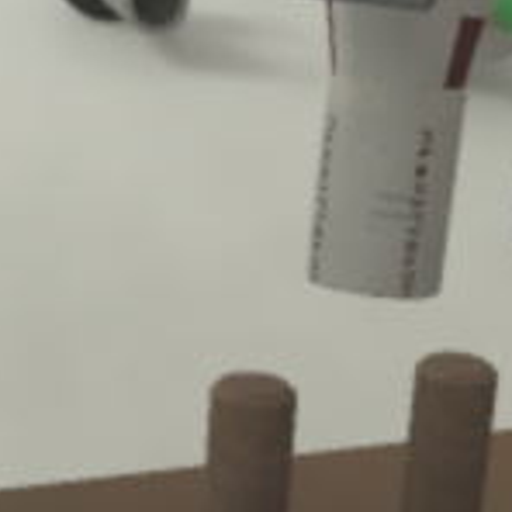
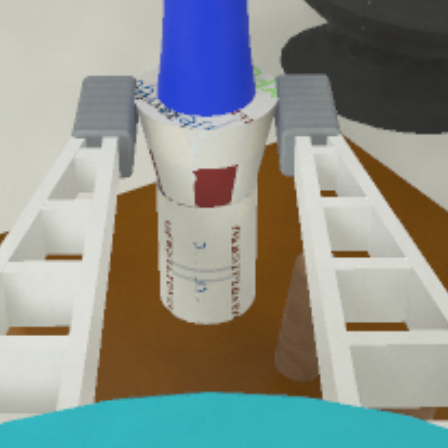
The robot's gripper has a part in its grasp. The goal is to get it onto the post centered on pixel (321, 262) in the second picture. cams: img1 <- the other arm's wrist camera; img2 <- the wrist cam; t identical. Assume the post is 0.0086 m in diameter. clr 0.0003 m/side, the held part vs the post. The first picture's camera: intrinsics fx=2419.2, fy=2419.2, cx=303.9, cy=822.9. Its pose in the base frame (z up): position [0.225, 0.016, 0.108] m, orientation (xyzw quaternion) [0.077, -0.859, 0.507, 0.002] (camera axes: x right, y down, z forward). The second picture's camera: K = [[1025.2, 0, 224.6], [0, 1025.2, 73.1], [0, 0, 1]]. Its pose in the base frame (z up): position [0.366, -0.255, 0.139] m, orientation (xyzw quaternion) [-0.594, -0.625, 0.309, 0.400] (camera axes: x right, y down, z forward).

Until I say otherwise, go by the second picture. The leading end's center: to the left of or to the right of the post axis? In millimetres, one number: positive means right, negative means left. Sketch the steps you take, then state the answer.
Leading end at (207, 292), post at (321, 262)
Gap along the axis ≈ 1.1 mm
Pushed straight on, it lands at (206, 297)
Its miss has a component of 105.3 px left
Scale that way ≈ 6.23 px/mm
Offset = 105.3 / 6.23 = 16.9 mm
Answer: -16.9

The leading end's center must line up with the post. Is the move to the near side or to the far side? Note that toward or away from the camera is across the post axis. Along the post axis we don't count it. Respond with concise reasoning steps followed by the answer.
The second picture: leading end at (207, 292), post at (321, 262)
The first picture: leading end at (372, 285), post at (458, 362)
Let g be the gap along the axis, d the offset away from the second picture's camera, and s the offset to the right in the second picture
s ≈ -16.9 mm
In the second picture it looks -8.7 mm out along the axis: 0.78 g + 0.62 d + 0.04 s = -8.7
In the first picture it looks -10.1 mm across the axis (right is positive): 0.97 d - 0.23 s = -10.1
Solving: g = 1.2 mm, d = -14.4 mm
Answer: Far side
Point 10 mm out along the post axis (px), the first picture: (469, 265)
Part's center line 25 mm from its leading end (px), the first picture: (403, 44)
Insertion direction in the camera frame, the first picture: [-0.08, 0.87, 0.49]
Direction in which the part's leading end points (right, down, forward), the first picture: [-0.12, 0.92, 0.37]
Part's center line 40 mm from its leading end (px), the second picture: (206, 65)
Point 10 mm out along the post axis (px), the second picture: (332, 215)
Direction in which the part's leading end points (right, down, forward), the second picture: [0.00, 0.88, 0.48]
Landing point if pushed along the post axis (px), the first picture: (371, 295)

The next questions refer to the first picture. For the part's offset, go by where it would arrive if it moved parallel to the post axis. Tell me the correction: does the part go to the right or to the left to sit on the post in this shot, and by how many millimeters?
To the right, 9.7 millimeters

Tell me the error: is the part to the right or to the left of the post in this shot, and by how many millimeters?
To the left, 9.7 millimeters
